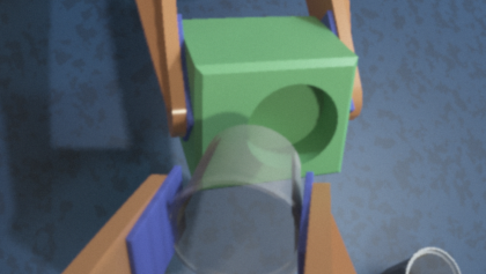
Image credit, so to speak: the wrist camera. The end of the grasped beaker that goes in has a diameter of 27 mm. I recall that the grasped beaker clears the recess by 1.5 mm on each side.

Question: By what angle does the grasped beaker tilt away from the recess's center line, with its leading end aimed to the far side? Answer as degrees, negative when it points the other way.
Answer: +11
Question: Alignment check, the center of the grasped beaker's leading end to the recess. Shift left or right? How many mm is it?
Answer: right, 16 mm
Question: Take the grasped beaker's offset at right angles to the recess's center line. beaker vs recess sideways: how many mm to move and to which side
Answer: 16 mm, right
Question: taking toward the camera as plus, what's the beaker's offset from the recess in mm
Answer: +7 mm
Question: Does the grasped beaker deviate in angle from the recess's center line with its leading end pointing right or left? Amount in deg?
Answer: right, 21°
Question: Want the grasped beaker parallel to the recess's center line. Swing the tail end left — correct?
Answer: no
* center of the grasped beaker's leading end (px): (252, 166)
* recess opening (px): (293, 127)
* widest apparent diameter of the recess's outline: 97 px
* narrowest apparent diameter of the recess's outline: 77 px
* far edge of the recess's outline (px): (310, 160)
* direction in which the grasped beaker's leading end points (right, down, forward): [-0.04, -0.44, 0.90]
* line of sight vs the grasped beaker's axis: 36°
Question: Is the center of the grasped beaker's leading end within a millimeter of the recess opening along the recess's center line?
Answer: no
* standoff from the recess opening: 16 mm
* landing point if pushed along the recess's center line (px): (238, 136)
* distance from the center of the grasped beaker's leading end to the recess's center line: 18 mm
